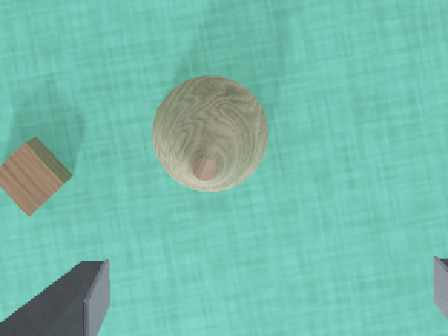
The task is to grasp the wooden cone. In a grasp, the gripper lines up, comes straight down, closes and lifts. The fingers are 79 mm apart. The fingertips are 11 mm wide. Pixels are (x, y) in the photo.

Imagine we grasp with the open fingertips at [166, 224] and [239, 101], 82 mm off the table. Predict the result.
It's held firmly, and lifts cleanly.
